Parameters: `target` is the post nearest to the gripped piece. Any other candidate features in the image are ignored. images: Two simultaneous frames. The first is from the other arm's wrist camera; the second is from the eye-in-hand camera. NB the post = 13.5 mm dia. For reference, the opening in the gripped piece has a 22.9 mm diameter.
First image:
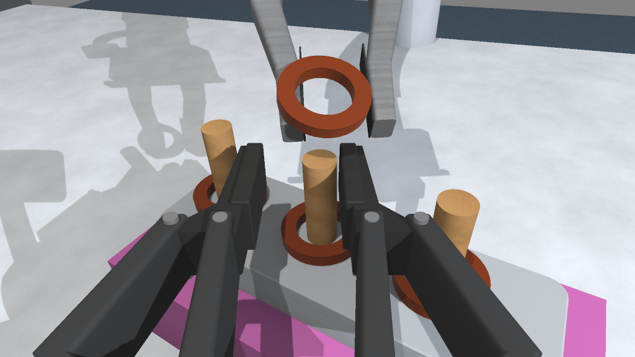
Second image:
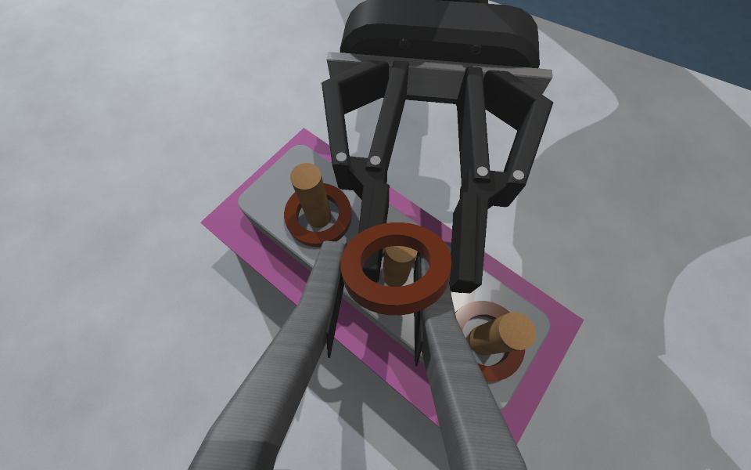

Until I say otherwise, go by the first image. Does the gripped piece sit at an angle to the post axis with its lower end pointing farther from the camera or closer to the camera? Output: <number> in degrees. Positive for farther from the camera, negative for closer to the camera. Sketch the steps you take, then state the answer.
If it were straight, the gripped piece would be seen about 64° from end-on
It's seen about 41° from end-on
Its upper end leans 64 - 41 = 23° closer to the camera, so its lower end points farther from the camera
So: +23

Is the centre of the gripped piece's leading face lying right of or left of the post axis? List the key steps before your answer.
Lower end at (323,100), post at (319,158)
Gap along the axis ≈ 17.0 mm
Pushed straight on, it lands at (323,137)
Its miss has a component of 5.2 px right
Scale that way ≈ 2.51 px/mm
Offset = 5.2 / 2.51 = 2.1 mm
So: Right

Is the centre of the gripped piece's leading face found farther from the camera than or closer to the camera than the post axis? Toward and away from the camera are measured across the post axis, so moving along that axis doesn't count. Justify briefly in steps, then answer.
The first image: lower end at (323,100), post at (319,158)
The second image: lower end at (395,270), post at (402,246)
Let g be the gap along the axis, d the offset away from the first image's camera, and s the offset to the right in the first image
s ≈ 2.1 mm
In the first image it looks 22.7 mm out along the axis: 0.82 g + 0.57 d = 22.7
In the second image it looks -8.3 mm out along the axis: 0.36 g - 0.93 d - 0.12 s = -8.3
Solving: g = 17.1 mm, d = 15.3 mm
So: Farther

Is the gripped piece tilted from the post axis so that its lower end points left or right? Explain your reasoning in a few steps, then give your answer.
Lower end at (323,100)
10 mm back along its center line: (326,82)
If it were straight, that would be at (322,75)
The difference has a component of 3.9 px right
At about 2.72 px/mm, that's 3.9 / 2.72 = 1.4 mm
Its upper end leans asin(1.4 / 10) = 8° that way, so its lower end points left
So: Left
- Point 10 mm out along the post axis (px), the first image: (318,136)
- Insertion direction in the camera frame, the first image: [0.03, 0.79, 0.61]
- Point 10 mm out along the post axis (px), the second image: (404,237)
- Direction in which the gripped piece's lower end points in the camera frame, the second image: [0.08, 0.73, 0.68]
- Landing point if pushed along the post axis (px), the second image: (392,282)
